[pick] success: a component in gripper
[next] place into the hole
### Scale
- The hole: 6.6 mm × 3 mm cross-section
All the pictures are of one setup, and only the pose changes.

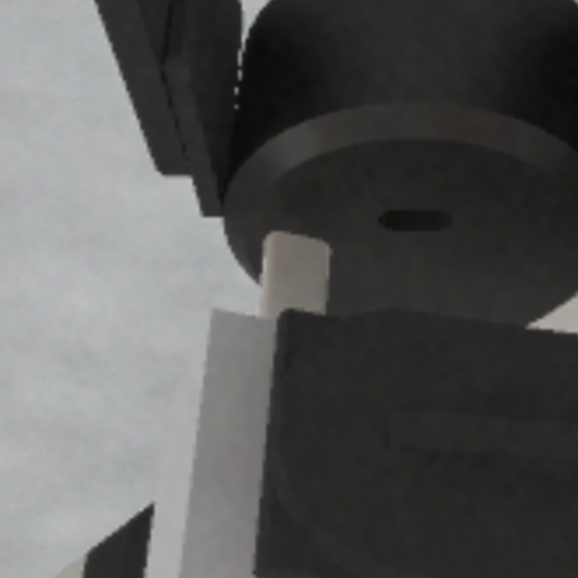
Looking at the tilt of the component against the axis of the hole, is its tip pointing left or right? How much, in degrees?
0°
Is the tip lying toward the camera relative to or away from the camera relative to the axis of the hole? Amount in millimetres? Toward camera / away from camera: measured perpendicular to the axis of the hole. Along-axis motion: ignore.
Away, 1.9 mm
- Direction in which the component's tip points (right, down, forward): [0.00, -0.76, 0.65]

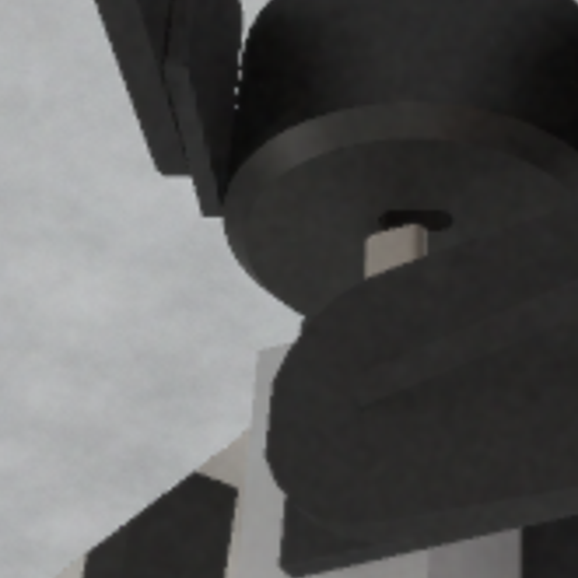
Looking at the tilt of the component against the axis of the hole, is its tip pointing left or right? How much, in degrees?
0°
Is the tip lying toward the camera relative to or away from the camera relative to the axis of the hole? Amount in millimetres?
Away, 2.0 mm
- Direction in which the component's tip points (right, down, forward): [0.00, -0.79, 0.61]

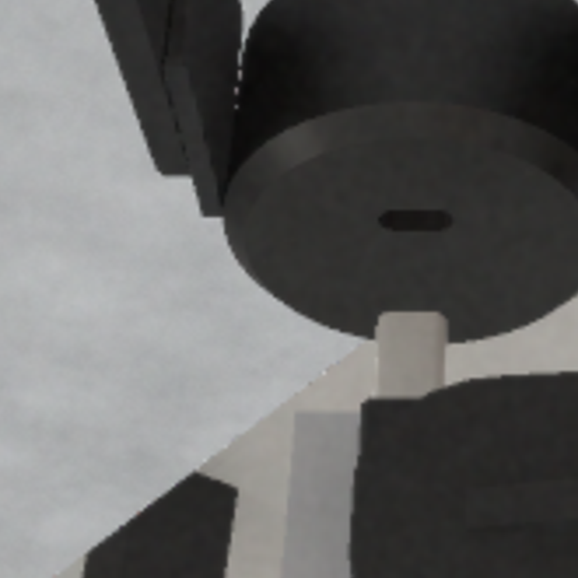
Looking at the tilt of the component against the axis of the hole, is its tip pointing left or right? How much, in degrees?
0°
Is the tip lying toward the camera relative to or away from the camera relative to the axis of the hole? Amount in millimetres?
0.0 mm
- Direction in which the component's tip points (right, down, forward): [0.00, -0.76, 0.65]

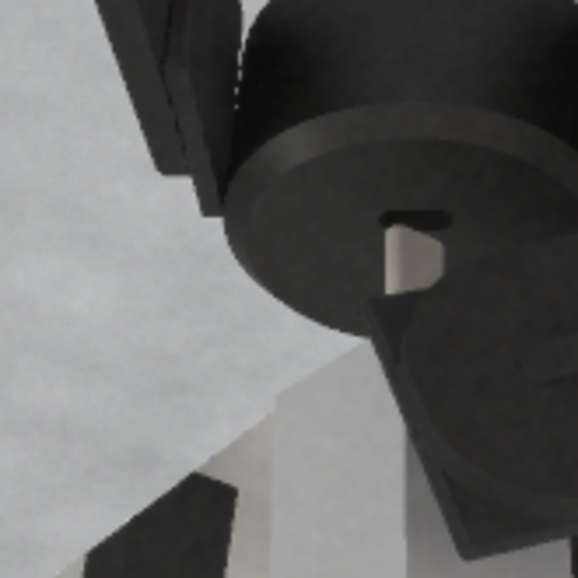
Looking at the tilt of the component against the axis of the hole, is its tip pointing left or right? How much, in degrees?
Left, 3°
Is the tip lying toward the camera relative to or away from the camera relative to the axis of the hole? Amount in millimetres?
Toward, 3.2 mm
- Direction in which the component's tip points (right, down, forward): [-0.04, -0.81, 0.58]

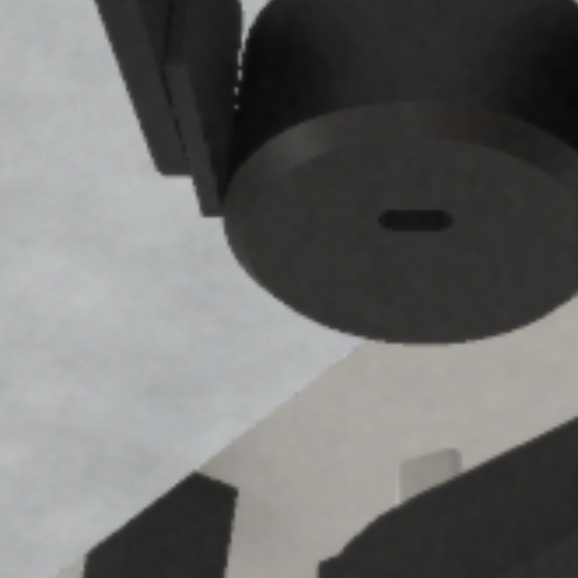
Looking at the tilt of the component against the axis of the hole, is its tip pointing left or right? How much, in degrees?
Left, 5°
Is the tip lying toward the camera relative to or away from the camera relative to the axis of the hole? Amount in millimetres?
Away, 2.6 mm
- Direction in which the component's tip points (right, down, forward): [-0.09, -0.67, 0.74]

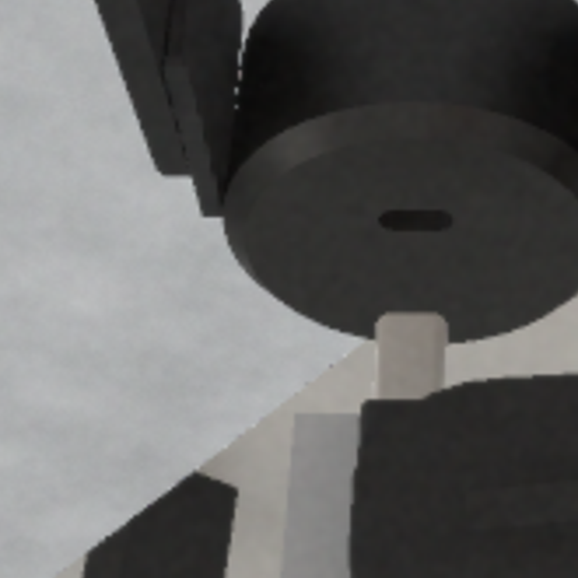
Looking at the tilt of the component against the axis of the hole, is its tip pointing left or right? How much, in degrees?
0°
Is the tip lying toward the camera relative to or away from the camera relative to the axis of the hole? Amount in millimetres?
0.0 mm
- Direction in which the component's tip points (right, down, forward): [0.00, -0.76, 0.65]

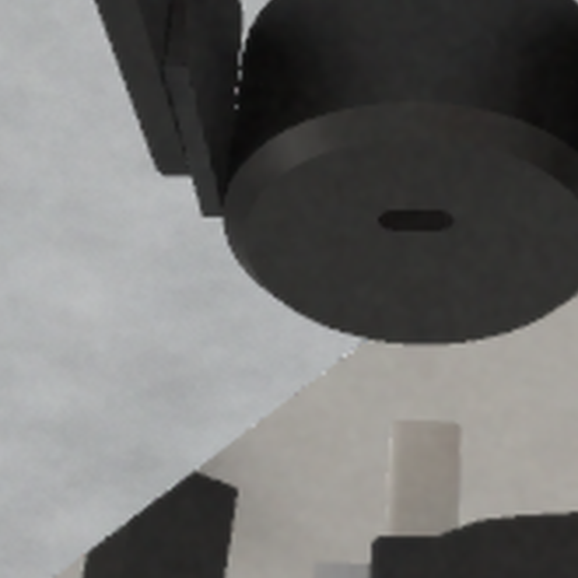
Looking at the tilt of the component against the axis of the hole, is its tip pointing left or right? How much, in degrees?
0°
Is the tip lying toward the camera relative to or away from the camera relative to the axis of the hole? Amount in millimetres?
Away, 0.1 mm
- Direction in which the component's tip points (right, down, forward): [0.02, -0.86, 0.51]

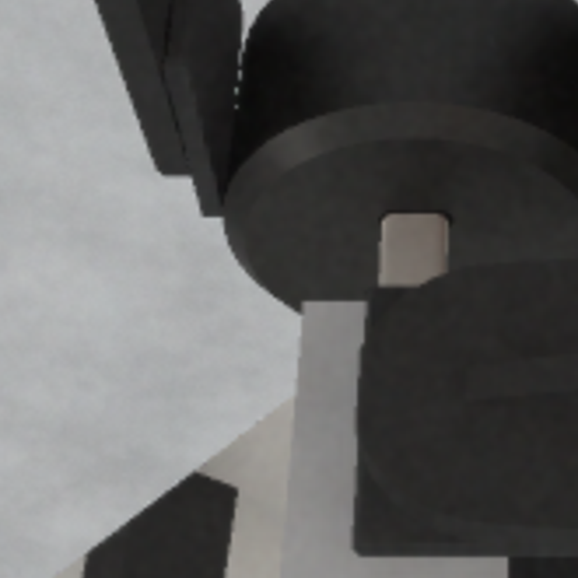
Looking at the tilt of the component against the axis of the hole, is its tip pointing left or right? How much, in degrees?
0°
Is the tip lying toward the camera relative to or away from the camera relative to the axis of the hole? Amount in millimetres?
Toward, 0.1 mm
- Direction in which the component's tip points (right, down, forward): [0.00, -0.76, 0.65]
